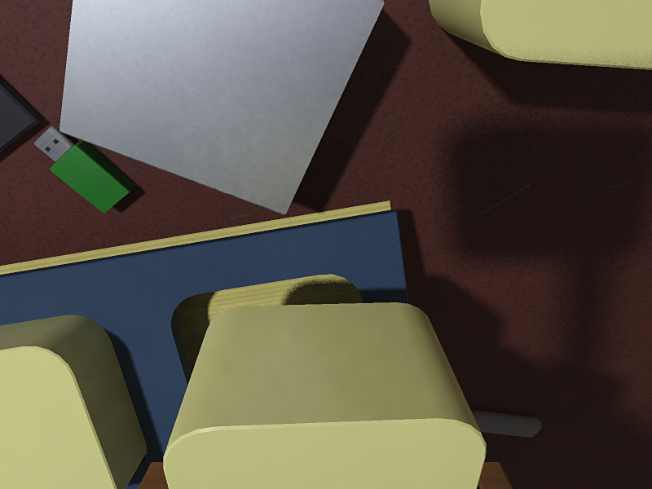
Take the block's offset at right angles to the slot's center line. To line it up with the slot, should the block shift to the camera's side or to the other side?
the other side
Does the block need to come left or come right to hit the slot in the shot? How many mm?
Left, 13 mm
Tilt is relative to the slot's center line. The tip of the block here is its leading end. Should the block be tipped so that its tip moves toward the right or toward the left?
Its tip should move toward the right.
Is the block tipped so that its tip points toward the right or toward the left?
Its tip points toward the left.
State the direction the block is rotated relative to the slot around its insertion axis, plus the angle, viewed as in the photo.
clockwise, 10°
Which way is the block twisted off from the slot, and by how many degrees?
Clockwise, 10°
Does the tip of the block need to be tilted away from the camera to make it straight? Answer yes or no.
yes
